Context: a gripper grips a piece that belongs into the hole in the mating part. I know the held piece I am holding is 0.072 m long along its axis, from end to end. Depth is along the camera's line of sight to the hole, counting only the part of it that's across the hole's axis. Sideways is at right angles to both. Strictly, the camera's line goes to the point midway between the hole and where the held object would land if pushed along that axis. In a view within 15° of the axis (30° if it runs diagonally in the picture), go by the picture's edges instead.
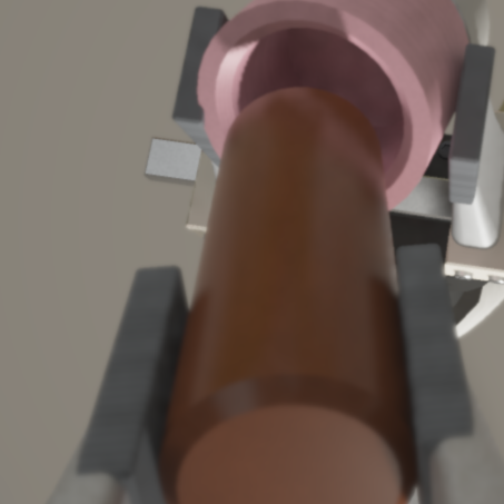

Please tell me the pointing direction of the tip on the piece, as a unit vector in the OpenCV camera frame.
[-0.11, -0.50, 0.86]
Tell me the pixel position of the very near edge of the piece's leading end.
(337, 104)
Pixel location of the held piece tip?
(303, 155)
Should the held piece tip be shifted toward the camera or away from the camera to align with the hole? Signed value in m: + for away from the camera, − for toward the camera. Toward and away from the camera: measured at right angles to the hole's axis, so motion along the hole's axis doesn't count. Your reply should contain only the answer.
-0.0032
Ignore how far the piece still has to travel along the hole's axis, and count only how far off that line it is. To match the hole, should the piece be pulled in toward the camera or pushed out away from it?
Pulled in
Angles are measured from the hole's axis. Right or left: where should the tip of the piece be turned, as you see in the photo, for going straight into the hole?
right
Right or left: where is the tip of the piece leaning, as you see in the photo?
left
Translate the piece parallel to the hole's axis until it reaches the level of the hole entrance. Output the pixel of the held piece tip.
(314, 141)
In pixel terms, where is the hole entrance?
(312, 119)
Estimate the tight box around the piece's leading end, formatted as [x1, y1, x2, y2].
[236, 94, 368, 212]
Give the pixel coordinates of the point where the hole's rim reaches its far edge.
(268, 176)
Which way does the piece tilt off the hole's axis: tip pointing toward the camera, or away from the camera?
Away
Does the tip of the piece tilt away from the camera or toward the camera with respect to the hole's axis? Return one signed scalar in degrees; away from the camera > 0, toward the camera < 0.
15
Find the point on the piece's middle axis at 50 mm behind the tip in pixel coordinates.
(296, 345)
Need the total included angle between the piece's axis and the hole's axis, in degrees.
20 degrees
